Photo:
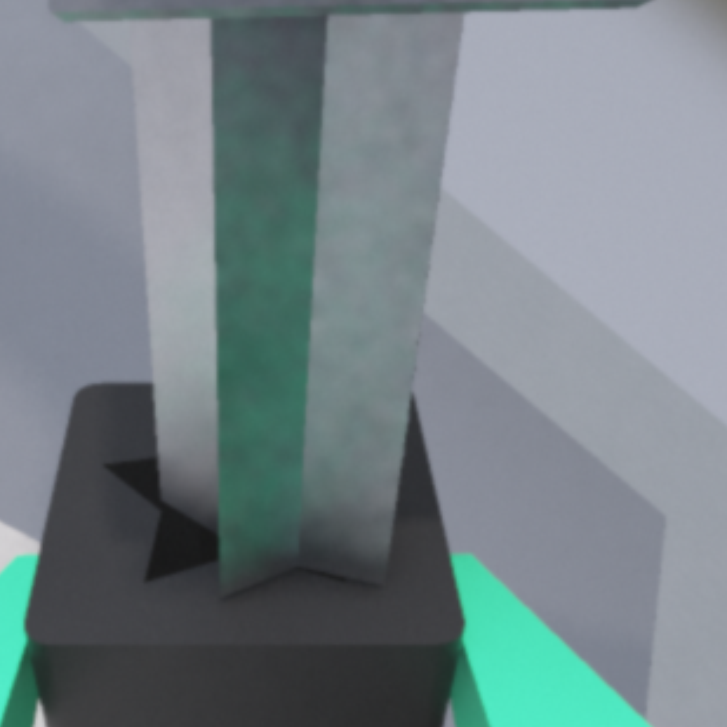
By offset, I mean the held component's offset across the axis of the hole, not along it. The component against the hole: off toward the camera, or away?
toward the camera
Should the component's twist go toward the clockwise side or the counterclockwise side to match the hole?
clockwise
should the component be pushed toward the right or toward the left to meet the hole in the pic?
toward the left
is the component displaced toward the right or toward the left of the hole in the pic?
toward the right
